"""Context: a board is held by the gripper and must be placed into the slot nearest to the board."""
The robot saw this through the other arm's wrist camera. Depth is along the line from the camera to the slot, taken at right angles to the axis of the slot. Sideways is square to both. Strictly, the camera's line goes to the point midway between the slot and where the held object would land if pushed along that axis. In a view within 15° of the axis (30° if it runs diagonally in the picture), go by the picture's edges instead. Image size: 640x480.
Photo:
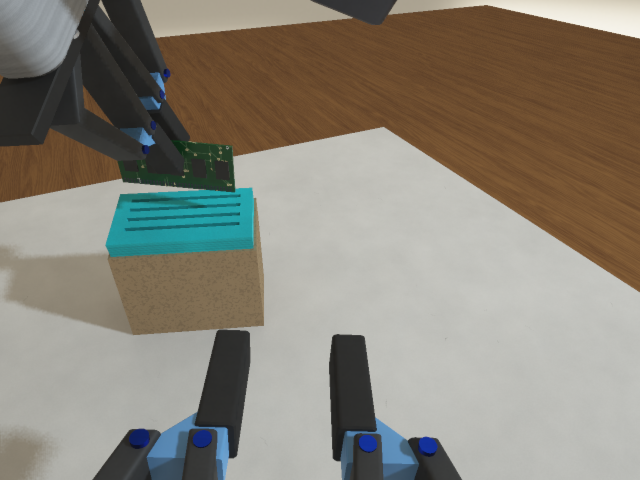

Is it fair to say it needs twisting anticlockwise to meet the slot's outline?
Yes
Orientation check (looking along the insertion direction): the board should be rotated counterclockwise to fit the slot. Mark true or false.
True
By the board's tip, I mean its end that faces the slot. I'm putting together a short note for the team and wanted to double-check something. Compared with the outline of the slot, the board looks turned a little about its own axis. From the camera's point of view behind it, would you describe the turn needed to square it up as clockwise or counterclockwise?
Counterclockwise
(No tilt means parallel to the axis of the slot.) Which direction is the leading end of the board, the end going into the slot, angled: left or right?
left
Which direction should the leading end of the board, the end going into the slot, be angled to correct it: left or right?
right
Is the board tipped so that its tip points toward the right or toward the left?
Its tip points toward the left.
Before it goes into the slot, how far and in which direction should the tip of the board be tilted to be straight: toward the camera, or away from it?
3° away from the camera
